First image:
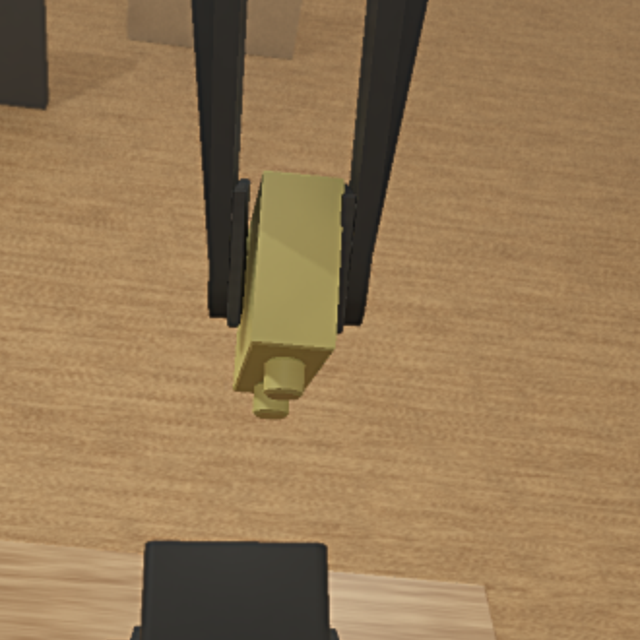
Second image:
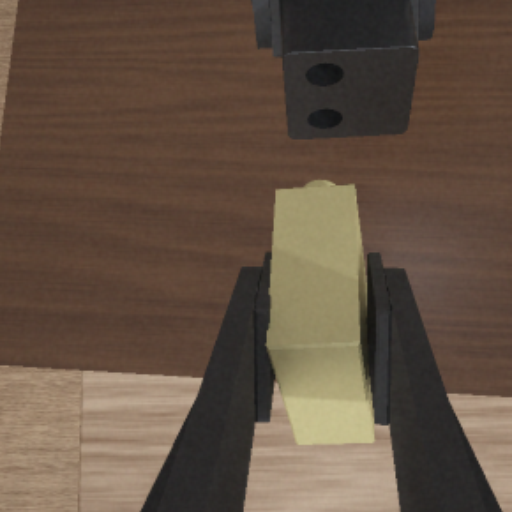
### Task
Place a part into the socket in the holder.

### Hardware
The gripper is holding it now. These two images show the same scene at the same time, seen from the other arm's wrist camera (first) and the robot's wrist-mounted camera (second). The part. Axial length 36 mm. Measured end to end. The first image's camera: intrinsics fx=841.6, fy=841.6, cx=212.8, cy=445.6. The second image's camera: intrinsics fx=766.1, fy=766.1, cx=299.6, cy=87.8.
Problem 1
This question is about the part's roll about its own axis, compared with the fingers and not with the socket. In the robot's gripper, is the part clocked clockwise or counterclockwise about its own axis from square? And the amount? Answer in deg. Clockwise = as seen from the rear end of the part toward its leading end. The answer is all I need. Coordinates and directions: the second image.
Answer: counterclockwise, 6°
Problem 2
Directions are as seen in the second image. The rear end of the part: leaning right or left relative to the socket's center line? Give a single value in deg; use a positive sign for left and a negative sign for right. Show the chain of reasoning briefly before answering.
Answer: Leading end at (325, 216)
30 mm back along its center line: (325, 366)
If it were straight, that would be at (336, 380)
The difference has a component of 10.2 px left
At about 6.14 px/mm, that's 10.2 / 6.14 = 1.7 mm
Its rear end leans asin(1.7 / 30) = 3° that way, so its leading end points right
So: 3
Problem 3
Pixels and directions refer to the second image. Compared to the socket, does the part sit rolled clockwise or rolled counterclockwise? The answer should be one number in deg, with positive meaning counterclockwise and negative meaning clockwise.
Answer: 6
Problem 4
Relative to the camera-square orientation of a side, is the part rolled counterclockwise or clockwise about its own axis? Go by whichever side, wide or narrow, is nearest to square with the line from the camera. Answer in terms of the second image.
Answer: counterclockwise
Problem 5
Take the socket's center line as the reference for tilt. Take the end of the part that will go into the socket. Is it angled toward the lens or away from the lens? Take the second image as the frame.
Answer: Away from the lens
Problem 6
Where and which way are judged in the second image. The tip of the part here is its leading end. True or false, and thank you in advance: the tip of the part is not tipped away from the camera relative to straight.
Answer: False
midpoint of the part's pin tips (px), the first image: (276, 407)
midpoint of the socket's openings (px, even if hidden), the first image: (267, 566)
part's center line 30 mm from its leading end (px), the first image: (286, 245)
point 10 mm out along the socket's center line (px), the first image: (267, 507)
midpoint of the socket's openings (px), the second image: (324, 97)
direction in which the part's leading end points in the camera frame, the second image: [0.03, -0.68, 0.74]
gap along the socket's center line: 28.1 mm
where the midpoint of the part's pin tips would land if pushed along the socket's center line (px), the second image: (316, 96)
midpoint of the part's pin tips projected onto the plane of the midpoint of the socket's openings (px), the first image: (277, 565)
